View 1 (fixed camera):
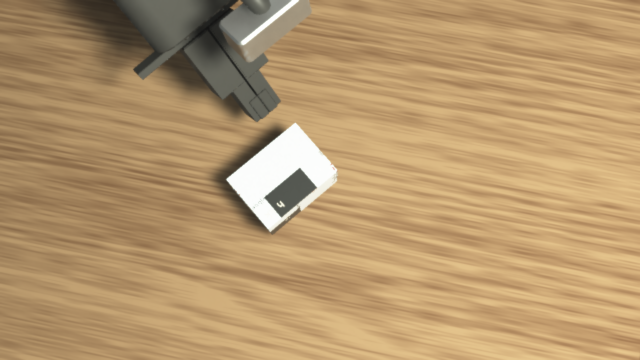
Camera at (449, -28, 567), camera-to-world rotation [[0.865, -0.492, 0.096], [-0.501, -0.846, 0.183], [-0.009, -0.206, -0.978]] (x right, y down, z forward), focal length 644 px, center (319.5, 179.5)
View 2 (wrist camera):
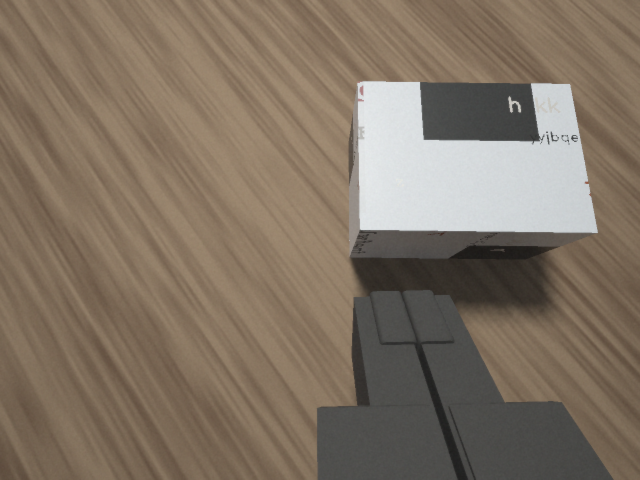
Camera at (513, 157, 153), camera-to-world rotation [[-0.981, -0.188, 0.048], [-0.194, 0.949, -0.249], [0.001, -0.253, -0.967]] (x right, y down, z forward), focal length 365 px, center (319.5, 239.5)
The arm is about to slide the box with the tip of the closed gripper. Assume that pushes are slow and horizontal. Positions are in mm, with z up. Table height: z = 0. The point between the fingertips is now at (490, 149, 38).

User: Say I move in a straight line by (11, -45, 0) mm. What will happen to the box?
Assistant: It slides, and turns clockwise by about 20° (seen from above).

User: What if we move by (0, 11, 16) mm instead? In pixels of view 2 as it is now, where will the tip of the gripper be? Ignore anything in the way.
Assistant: (403, 366)

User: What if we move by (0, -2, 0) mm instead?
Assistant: (398, 318)

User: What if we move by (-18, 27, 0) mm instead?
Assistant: (445, 429)
